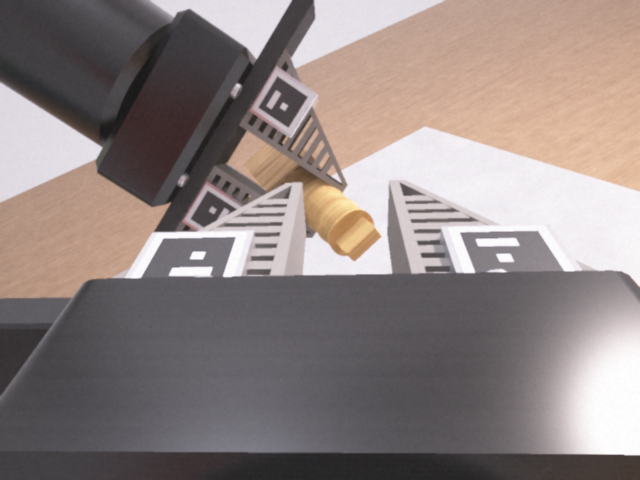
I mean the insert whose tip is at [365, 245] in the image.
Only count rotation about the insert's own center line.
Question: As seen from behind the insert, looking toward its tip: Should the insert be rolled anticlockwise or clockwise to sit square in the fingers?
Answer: clockwise
